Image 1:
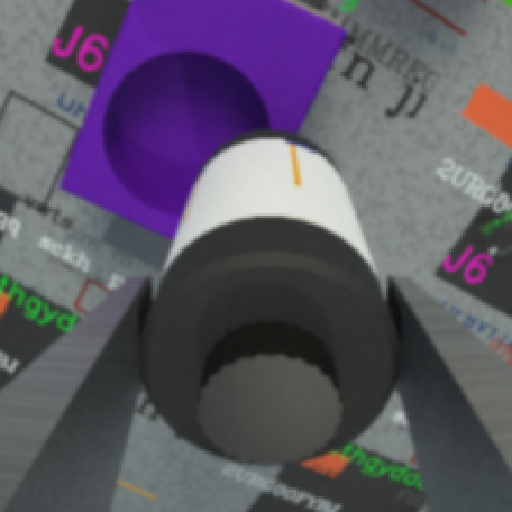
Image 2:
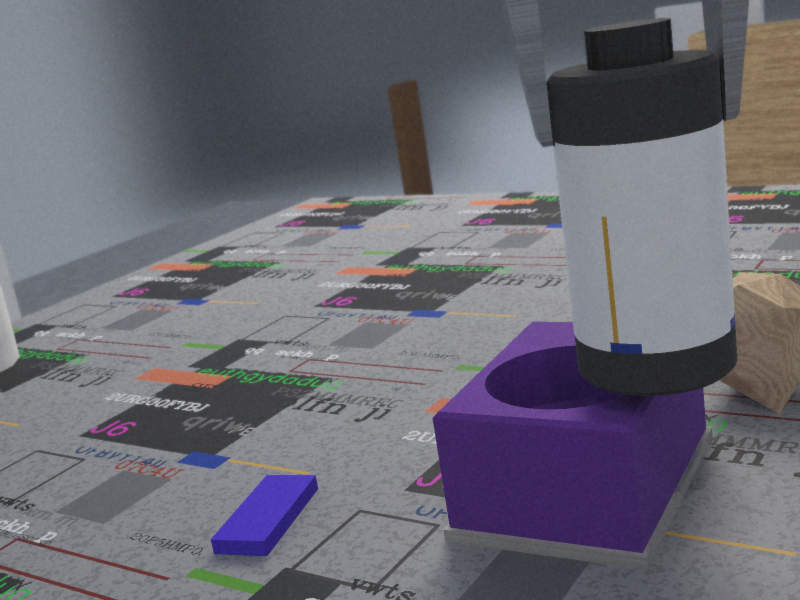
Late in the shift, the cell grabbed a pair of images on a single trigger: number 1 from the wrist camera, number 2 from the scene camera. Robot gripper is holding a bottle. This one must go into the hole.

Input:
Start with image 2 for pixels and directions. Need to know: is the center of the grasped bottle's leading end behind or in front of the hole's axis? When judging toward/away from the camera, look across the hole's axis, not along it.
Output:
in front

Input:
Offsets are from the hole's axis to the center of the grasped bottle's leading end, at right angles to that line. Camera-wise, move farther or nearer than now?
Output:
Farther

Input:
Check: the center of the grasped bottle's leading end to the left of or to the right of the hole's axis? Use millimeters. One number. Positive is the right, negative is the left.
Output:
32.2

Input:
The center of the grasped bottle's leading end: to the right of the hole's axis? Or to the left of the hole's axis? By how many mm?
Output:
right, 32.2 mm
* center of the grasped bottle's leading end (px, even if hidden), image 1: (269, 202)
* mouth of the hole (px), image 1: (185, 136)
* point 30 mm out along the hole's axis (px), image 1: (173, 159)
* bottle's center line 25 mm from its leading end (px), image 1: (269, 229)
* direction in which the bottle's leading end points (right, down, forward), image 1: [0.00, -0.32, 0.95]
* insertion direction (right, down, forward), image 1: [0.00, -0.32, 0.95]
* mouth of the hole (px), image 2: (566, 375)
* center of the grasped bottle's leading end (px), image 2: (656, 366)
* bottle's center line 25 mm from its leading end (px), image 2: (650, 299)
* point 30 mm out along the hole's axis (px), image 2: (557, 299)
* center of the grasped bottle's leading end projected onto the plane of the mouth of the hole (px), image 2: (658, 387)
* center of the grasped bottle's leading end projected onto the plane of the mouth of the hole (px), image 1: (269, 195)

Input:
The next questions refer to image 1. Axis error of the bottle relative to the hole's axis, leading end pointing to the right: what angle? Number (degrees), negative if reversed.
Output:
0

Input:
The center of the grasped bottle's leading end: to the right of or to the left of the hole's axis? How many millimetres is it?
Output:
right, 34.2 mm

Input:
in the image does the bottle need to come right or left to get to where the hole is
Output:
left
